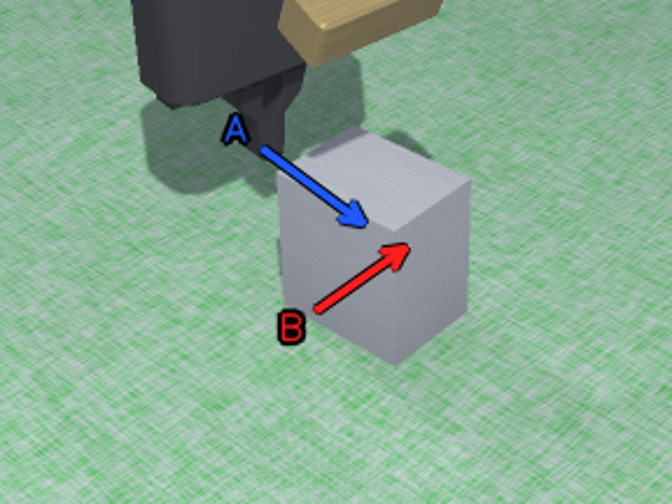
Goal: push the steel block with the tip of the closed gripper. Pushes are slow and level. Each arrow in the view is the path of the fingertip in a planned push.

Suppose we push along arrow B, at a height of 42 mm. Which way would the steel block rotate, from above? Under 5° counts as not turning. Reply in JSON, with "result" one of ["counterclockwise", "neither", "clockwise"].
{"result": "counterclockwise"}

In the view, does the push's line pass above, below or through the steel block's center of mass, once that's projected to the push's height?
Below it

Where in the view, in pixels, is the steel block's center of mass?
(374, 243)

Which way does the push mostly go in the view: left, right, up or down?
right

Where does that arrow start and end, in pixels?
From (317, 309) to (404, 248)
